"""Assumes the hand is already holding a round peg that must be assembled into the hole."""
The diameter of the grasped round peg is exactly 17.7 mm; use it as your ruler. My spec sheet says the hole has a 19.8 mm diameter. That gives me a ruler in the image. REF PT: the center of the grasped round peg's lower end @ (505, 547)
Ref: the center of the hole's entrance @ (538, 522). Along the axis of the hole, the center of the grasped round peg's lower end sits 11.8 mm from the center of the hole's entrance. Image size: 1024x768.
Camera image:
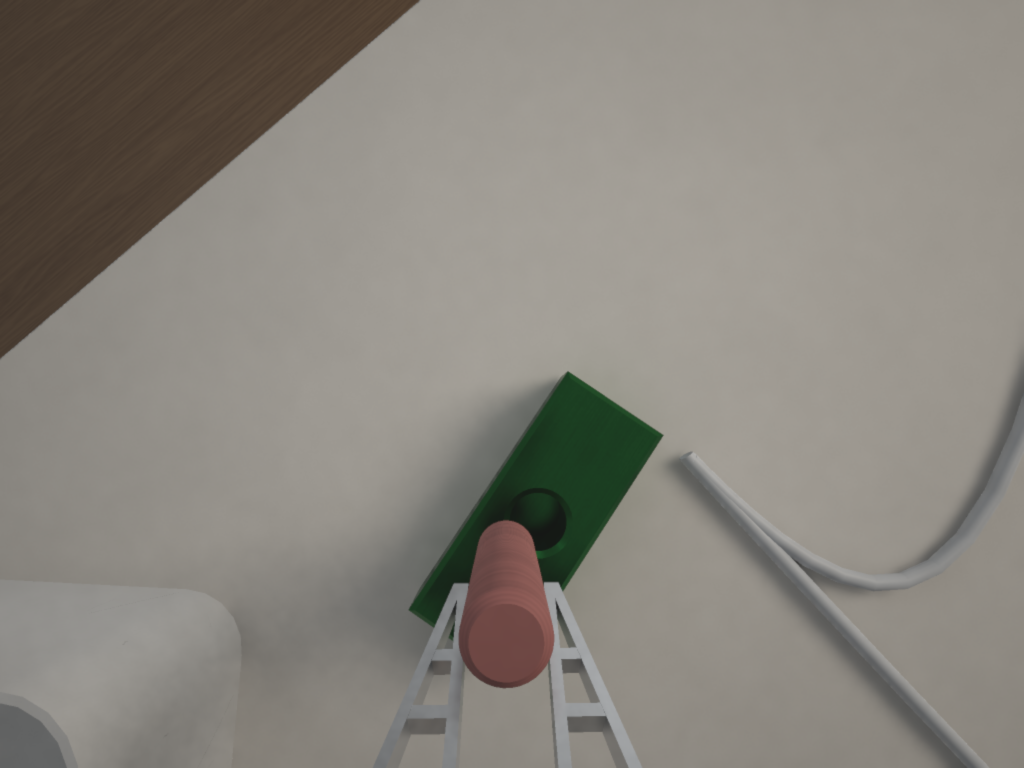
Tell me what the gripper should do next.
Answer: Move the round peg 11.0 mm right and 5.4 mm up in the image. Then guide it straight in.

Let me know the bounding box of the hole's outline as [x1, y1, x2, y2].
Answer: [509, 493, 567, 552]

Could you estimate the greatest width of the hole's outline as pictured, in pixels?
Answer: 59

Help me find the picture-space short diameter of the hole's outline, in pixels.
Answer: 57

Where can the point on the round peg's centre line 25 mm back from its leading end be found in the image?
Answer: (506, 570)

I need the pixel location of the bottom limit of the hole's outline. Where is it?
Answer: (538, 552)

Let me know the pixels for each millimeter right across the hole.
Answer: 2.9

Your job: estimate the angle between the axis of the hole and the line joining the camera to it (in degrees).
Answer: 11

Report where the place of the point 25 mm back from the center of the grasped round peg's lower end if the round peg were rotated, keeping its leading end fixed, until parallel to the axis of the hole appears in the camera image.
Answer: (506, 570)

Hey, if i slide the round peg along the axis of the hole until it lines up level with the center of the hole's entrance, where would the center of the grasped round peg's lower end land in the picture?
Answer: (505, 539)

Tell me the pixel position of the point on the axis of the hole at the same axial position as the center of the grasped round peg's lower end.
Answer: (540, 530)
